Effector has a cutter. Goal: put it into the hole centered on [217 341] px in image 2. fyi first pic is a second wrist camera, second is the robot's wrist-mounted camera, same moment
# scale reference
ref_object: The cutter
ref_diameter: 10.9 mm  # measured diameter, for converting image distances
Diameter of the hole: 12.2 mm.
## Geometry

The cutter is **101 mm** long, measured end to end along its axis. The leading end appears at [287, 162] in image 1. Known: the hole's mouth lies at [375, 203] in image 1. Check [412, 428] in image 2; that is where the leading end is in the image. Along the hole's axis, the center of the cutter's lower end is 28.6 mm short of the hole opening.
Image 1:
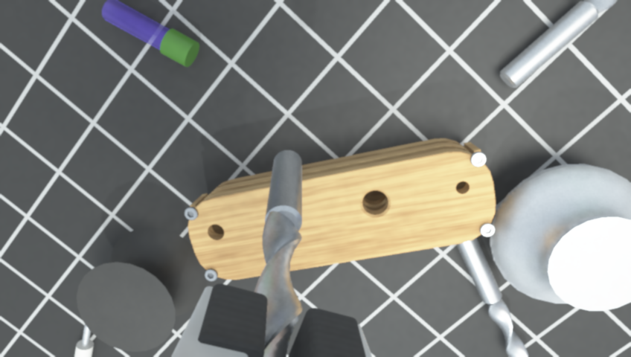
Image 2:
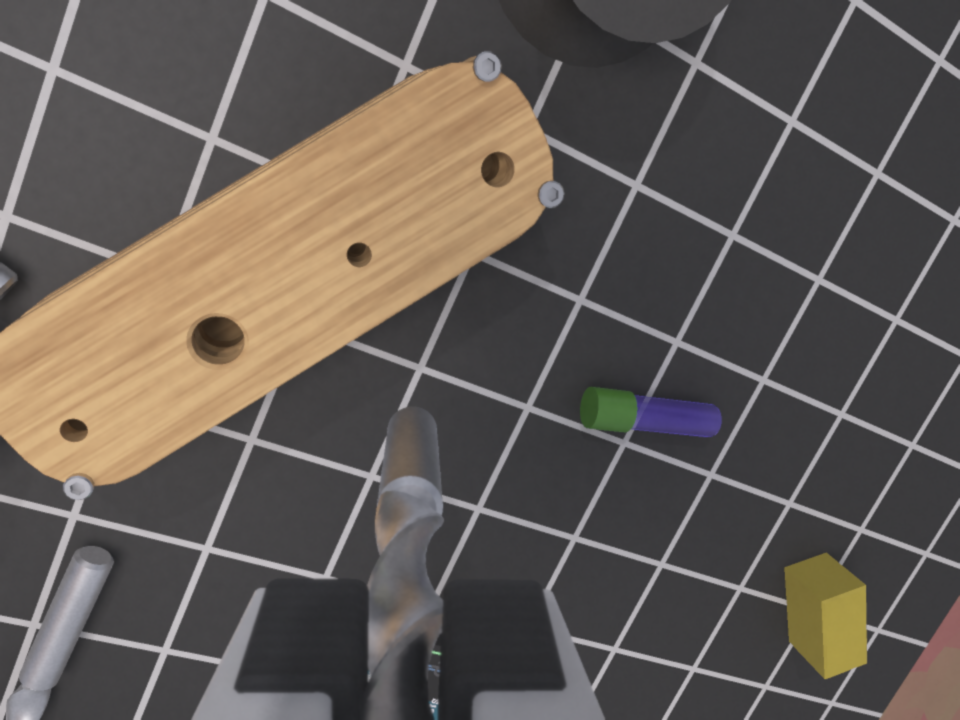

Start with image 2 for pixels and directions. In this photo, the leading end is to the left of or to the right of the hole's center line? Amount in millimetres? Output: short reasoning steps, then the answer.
Leading end at [412, 428], hole at [217, 341]
Gap along the axis ≈ 28.6 mm
Pushed straight in, it lands at [394, 384]
Its miss has a component of 171.3 px to the right
Scale that way ≈ 4.12 px/mm
Offset = 171.3 / 4.12 = 41.6 mm
Answer: right, 41.6 mm

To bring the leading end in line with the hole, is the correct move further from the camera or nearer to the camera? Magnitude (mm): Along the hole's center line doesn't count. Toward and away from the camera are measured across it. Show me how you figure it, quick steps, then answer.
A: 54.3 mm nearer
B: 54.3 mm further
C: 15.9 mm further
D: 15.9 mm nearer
Image 2: leading end at [412, 428], hole at [217, 341]
Image 1: leading end at [287, 162], hole at [375, 203]
Let g be the gap along the axis, d the offset away from image 2's camera, and s the offset to the right in image 2
s ≈ 41.6 mm
In image 2 it looks 8.0 mm out along the axis: 0.3 g + 0.89 d - 0.35 s = 8.0
In image 1 it looks -20.2 mm out along the axis: 0.34 g - 0.85 d - 0.39 s = -20.2
Solving: g = 28.0 mm, d = 15.9 mm
Answer: D

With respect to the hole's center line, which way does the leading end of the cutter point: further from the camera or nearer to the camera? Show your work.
If it were straight, the cutter would be seen about 25° from end-on
It's seen about 17° from end-on
Its tail end leans 25 - 17 = 8° nearer to the camera, so its leading end points further from the camera
Answer: further

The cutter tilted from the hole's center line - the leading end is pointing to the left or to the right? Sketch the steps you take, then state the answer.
Leading end at [412, 428]
50 mm back along its center line: [409, 521]
If it were straight, that would be at [461, 551]
The difference has a component of 49.7 px to the left
At about 6.22 px/mm, that's 49.7 / 6.22 = 8.0 mm
Its tail end leans asin(8.0 / 50) = 9° that way, so its leading end points to the right
Answer: right
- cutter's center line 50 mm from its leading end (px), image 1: [282, 232]
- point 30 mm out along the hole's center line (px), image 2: [205, 384]
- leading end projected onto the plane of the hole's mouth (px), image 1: [297, 146]
